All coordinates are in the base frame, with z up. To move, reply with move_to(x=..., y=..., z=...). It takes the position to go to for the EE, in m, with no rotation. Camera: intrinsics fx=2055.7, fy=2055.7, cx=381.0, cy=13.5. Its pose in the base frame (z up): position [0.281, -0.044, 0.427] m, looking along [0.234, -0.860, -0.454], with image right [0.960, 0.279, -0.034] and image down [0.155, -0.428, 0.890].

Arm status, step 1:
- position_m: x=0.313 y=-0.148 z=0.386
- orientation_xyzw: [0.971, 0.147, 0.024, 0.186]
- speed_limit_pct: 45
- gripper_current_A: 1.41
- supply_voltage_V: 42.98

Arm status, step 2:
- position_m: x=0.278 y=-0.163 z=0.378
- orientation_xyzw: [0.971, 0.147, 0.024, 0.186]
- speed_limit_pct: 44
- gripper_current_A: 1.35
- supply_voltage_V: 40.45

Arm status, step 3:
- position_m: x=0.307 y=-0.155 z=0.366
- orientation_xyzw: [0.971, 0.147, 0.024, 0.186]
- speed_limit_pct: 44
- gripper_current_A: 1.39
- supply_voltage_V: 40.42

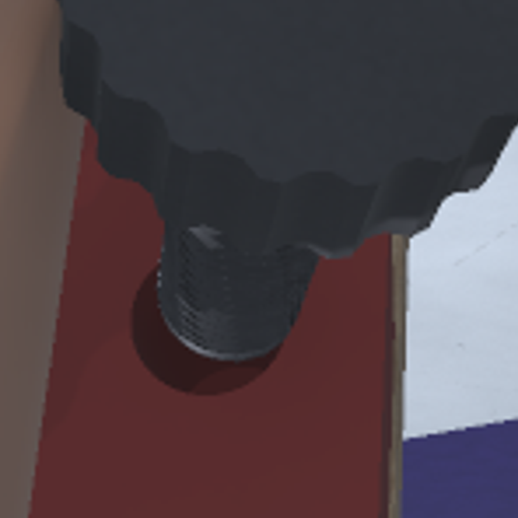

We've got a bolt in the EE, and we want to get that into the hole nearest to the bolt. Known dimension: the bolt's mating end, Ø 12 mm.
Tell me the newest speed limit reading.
44%
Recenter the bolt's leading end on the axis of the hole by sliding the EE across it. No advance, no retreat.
move_to(x=0.305, y=-0.156, z=0.367)
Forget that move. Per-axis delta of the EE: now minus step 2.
x=0.029 y=0.008 z=-0.012
